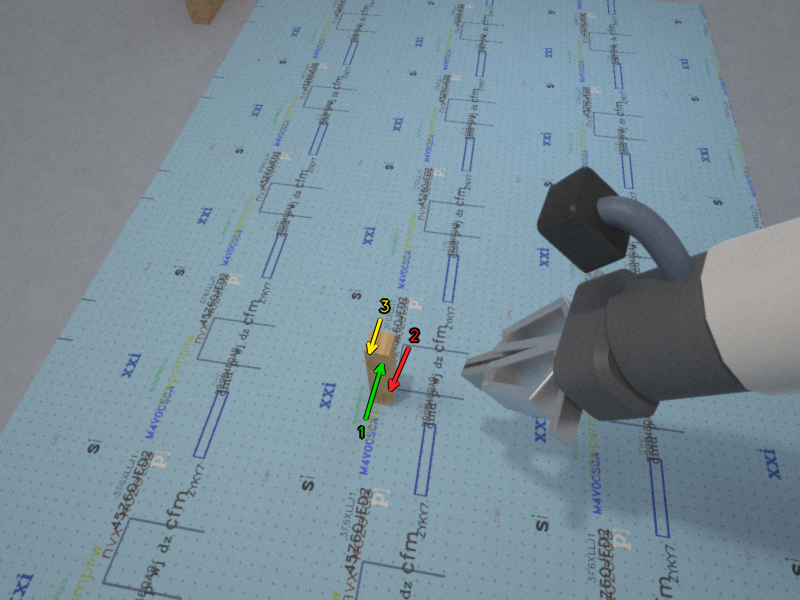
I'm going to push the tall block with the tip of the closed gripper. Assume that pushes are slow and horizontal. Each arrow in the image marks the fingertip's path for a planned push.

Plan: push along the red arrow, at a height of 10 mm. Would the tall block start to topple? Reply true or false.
false
